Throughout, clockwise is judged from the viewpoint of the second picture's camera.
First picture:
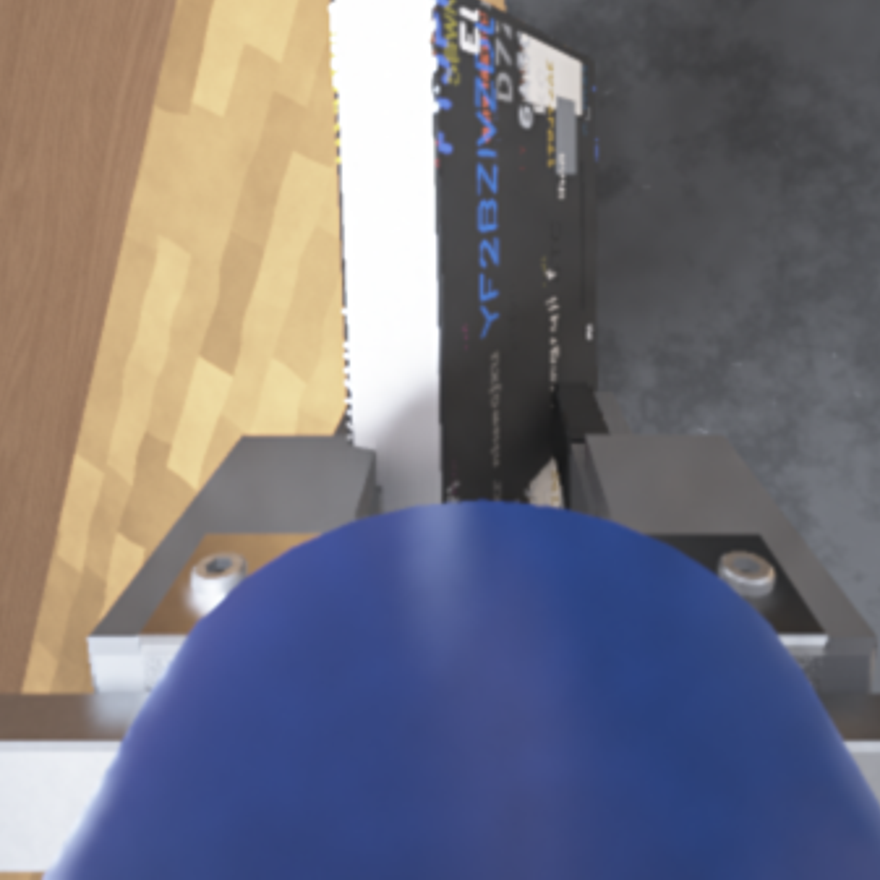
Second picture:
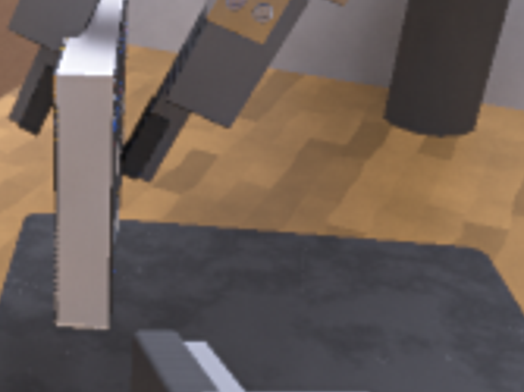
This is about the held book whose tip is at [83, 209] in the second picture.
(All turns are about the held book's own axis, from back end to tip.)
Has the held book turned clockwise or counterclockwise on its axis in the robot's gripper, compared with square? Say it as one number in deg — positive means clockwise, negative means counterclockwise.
-24
